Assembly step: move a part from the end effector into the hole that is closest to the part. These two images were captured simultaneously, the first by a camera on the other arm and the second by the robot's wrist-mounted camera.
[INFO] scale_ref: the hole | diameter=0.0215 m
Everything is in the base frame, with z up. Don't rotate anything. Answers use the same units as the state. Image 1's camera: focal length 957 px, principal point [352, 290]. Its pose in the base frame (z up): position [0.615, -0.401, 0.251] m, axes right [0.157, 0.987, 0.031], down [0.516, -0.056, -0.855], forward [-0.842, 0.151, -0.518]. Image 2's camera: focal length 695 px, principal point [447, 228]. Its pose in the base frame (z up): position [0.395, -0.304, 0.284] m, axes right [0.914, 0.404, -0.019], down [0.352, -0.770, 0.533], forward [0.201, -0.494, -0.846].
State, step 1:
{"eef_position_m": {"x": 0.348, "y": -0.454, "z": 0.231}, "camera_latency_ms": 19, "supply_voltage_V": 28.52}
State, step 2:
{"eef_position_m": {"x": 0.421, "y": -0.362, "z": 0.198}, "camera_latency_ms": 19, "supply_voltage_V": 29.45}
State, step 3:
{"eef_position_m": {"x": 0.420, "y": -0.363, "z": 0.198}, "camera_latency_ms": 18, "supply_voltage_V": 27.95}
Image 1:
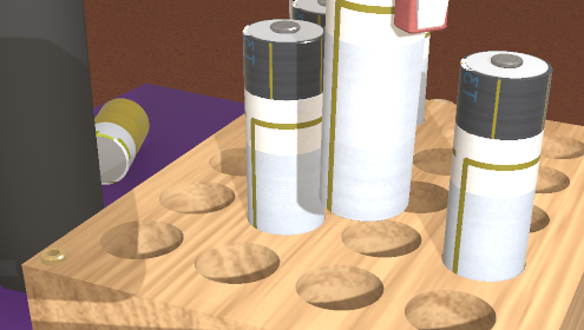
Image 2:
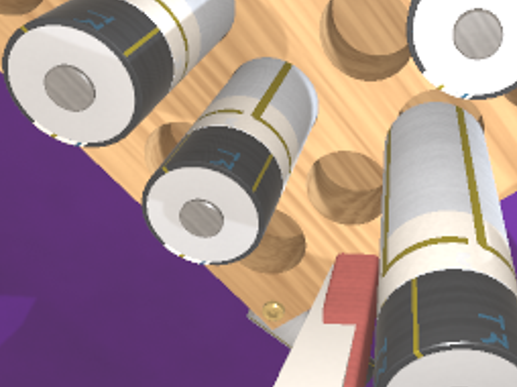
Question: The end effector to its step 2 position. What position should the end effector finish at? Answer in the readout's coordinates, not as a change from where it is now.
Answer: {"x": 0.421, "y": -0.362, "z": 0.198}
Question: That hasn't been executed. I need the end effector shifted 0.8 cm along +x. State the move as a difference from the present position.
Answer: {"x": 0.008, "y": 0.000, "z": 0.000}
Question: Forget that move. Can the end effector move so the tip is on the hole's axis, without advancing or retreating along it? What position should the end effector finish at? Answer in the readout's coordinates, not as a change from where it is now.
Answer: {"x": 0.423, "y": -0.369, "z": 0.198}
